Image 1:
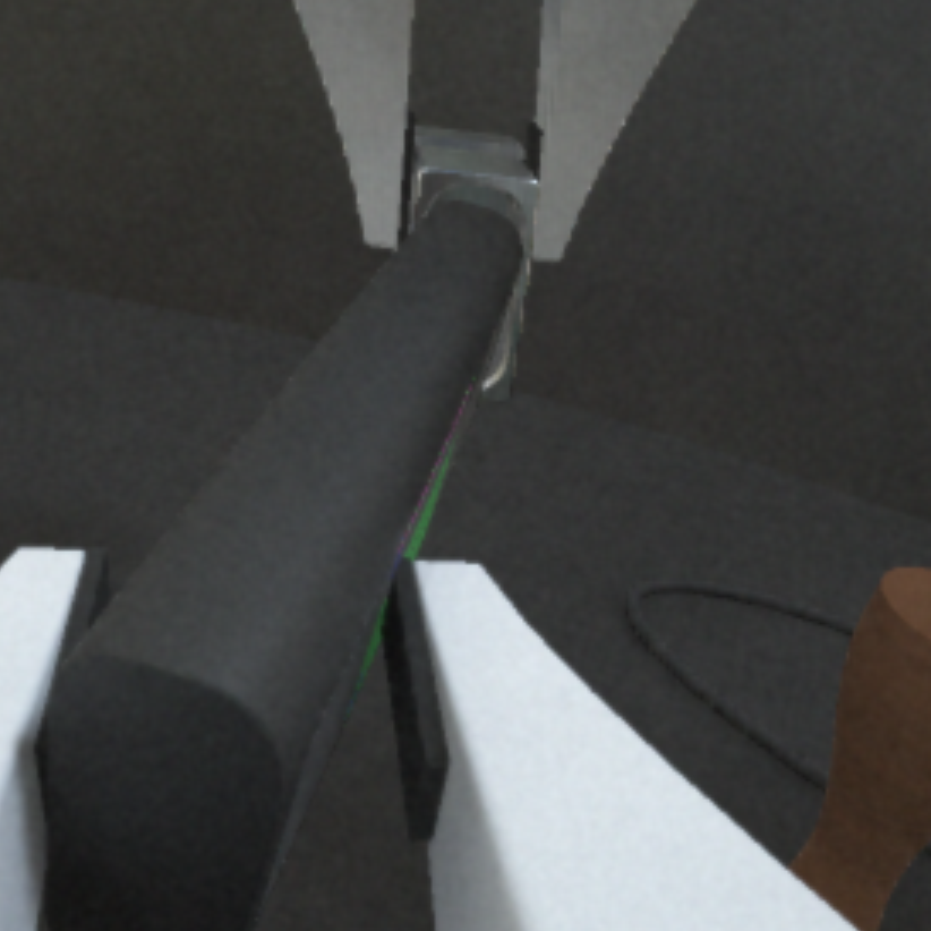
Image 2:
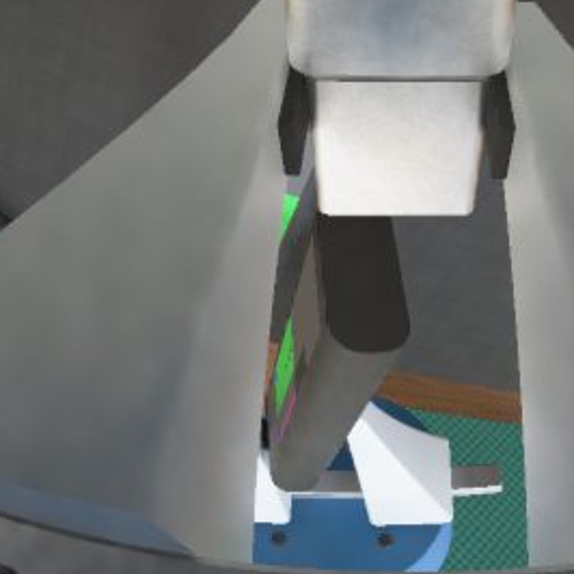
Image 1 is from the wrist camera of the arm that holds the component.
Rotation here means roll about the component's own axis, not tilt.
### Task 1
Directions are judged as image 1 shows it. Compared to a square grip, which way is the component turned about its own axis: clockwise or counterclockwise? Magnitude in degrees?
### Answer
clockwise, 8°
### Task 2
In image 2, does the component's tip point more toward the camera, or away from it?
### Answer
toward
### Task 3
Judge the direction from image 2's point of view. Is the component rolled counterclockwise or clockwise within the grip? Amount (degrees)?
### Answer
counterclockwise, 8°
